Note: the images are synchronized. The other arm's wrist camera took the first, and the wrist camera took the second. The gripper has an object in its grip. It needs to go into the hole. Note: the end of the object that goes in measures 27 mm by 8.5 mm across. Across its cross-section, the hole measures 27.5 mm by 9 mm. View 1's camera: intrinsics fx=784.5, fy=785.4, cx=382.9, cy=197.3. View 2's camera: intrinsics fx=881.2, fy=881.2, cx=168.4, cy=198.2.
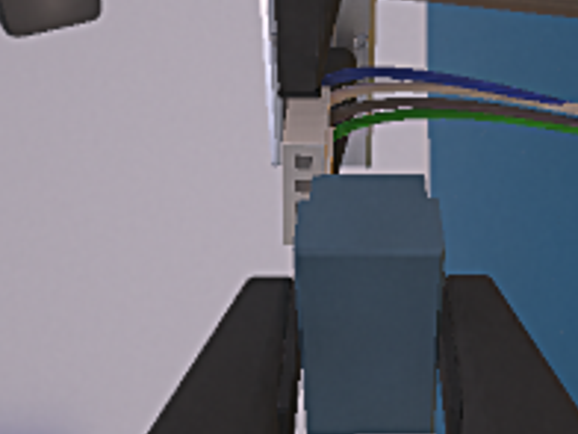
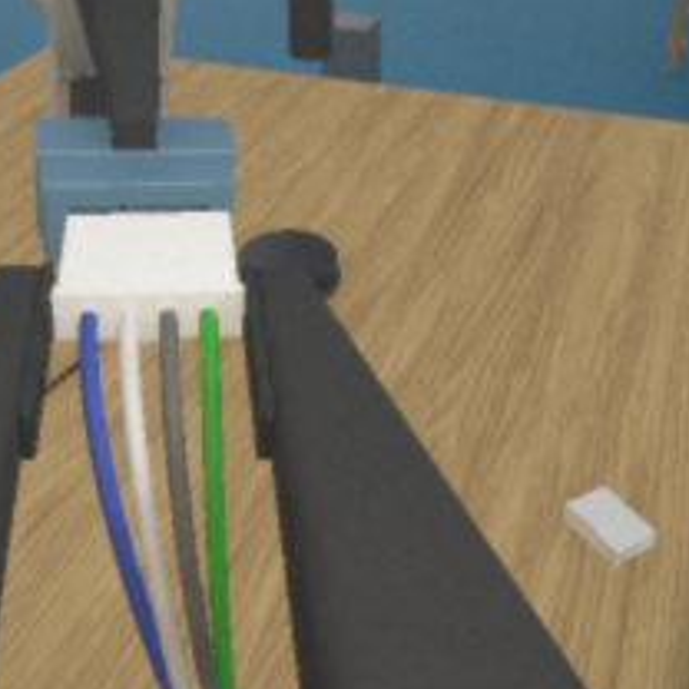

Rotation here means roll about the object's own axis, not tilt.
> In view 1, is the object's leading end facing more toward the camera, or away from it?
toward
